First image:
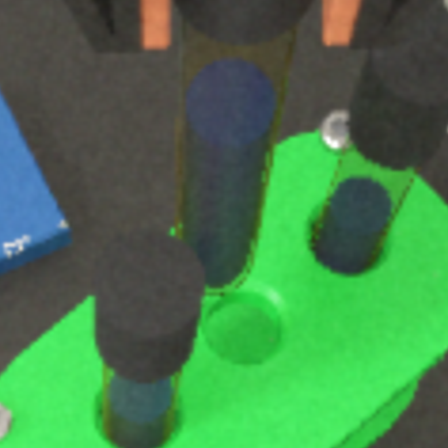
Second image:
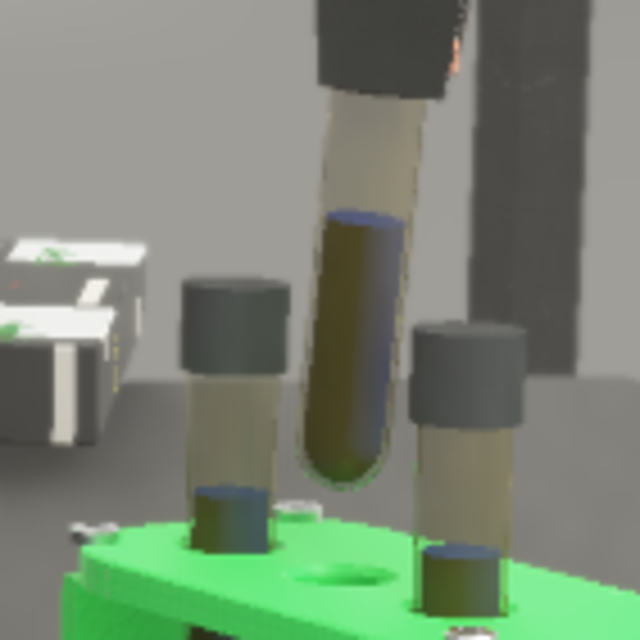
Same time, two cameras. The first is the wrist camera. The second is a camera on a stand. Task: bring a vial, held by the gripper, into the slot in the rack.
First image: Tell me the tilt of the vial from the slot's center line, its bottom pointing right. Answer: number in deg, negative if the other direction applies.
3
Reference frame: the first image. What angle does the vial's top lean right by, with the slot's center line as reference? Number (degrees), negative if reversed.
-3
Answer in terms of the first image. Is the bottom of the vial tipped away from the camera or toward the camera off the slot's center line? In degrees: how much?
away, 5°
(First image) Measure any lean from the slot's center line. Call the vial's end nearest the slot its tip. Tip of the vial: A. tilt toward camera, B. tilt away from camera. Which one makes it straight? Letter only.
A
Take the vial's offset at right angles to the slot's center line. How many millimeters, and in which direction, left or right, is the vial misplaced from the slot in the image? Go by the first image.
6 mm, left
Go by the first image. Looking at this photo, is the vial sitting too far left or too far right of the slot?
It's sitting too far left.
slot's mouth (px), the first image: [245, 322]
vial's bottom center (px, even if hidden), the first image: [213, 273]
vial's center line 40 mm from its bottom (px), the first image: [238, 22]
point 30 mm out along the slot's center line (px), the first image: [288, 171]
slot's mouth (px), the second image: [340, 574]
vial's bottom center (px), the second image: [337, 487]
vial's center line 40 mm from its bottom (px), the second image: [374, 134]
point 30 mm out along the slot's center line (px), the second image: [348, 313]
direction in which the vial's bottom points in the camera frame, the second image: [-0.12, 0.96, 0.26]
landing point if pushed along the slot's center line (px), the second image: [335, 585]
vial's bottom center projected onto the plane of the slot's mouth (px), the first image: [204, 320]
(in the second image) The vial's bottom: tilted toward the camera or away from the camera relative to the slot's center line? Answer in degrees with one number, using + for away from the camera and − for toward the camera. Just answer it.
4
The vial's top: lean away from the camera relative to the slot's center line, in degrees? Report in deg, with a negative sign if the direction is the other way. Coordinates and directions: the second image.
-4
